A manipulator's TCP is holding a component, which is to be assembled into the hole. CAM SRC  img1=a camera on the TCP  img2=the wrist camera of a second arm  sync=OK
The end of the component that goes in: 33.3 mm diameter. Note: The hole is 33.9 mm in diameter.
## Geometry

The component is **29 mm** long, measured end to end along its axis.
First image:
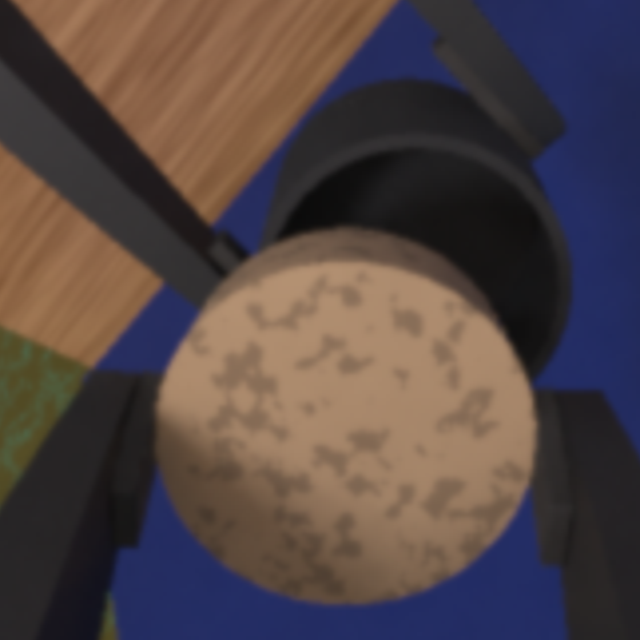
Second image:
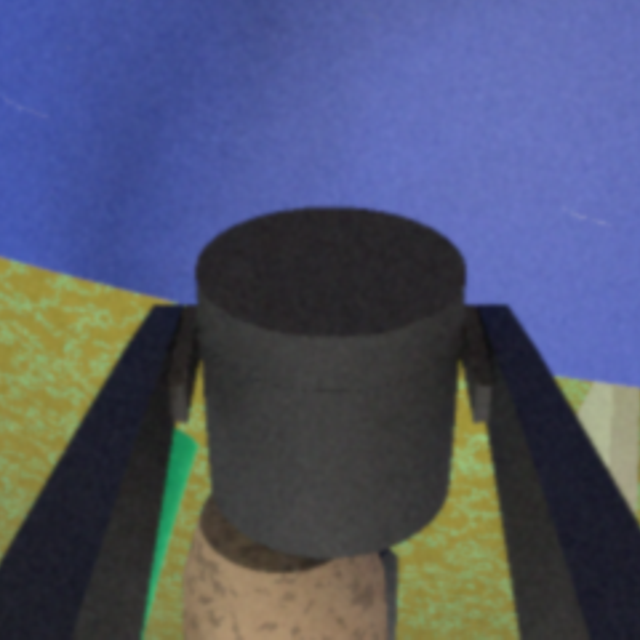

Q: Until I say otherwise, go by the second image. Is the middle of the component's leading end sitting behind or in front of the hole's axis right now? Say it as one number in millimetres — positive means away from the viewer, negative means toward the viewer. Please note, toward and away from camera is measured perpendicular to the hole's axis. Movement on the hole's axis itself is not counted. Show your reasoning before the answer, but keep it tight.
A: The second image: leading end at (281, 516), hole at (330, 475)
The first image: leading end at (349, 338), hole at (413, 289)
Let g be the gap along the axis, d the offset away from the second image's camera, and s the offset to the right in the second image
s ≈ -7.7 mm
In the second image it looks 6.9 mm out along the axis: 0.75 g - 0.66 d - 0.02 s = 6.9
In the first image it looks 4.8 mm out along the axis: 0.3 g + 0.78 d - 0.55 s = 4.8
Solving: g = 7.2 mm, d = -2.0 mm
Answer: -2.0

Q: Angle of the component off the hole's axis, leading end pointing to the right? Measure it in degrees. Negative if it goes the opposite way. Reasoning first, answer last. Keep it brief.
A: Leading end at (281, 516)
20 mm back along its center line: (284, 598)
If it were straight, that would be at (284, 598)
The difference has a component of 0.0 px to the right
At about 5.97 px/mm, that's 0.0 / 5.97 = 0.0 mm
Its rear end leans asin(0.0 / 20) = 0° that way
Answer: 0
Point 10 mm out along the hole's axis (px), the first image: (416, 317)
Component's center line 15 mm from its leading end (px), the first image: (347, 387)
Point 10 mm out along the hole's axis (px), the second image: (330, 520)
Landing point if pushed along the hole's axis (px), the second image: (279, 484)
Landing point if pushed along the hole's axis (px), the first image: (350, 318)
